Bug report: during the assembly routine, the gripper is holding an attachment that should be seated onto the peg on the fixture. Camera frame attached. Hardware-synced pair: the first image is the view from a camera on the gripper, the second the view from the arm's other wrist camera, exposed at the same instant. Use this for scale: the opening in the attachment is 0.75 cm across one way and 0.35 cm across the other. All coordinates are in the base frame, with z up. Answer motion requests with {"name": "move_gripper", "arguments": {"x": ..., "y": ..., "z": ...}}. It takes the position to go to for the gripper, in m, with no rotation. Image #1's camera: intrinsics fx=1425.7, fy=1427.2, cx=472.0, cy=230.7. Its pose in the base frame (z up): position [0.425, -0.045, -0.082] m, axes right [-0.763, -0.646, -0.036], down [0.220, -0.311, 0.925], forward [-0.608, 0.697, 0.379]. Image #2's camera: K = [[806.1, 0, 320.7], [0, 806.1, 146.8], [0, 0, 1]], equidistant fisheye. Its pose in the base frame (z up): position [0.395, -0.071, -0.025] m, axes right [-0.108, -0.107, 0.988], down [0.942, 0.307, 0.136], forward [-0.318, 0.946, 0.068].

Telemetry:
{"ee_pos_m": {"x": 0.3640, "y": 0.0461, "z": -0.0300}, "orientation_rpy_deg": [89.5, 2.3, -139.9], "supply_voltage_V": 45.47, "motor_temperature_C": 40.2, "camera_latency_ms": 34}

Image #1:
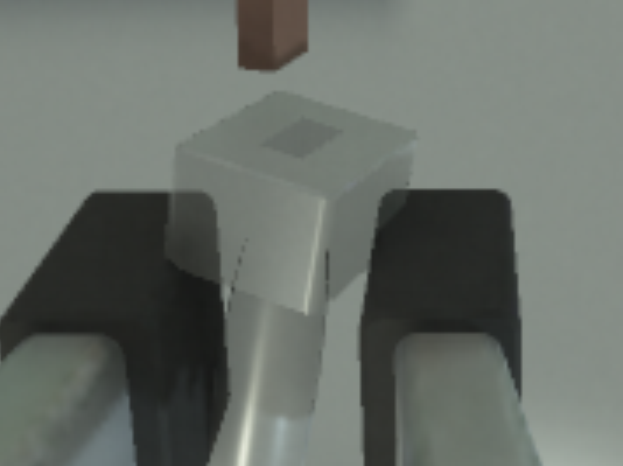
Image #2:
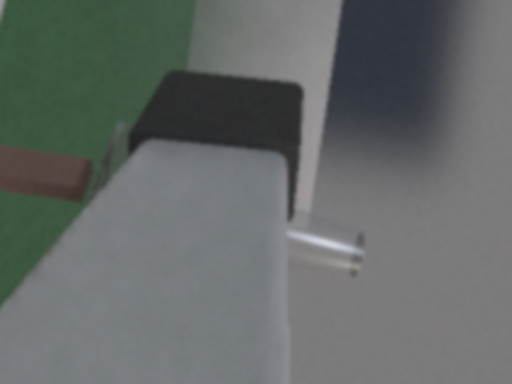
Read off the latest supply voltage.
45.47 V
